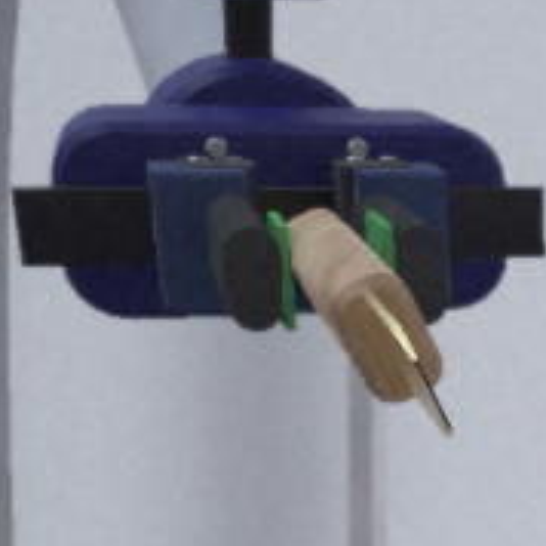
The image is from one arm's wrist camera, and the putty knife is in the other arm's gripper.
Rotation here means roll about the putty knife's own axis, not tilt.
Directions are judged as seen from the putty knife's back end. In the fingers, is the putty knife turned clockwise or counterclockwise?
Clockwise
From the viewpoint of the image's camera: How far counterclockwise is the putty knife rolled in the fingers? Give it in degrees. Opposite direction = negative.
23.7
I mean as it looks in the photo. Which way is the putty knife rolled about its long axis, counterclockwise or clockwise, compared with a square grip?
Counterclockwise
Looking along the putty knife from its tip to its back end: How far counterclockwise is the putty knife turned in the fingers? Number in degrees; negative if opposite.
23.7
